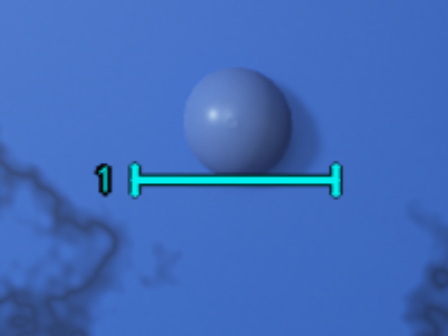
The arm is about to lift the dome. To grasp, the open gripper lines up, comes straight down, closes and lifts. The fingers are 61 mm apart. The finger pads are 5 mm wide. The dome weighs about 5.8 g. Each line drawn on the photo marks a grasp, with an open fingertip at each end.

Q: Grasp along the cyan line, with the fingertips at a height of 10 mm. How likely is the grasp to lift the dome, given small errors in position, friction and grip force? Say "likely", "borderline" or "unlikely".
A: unlikely
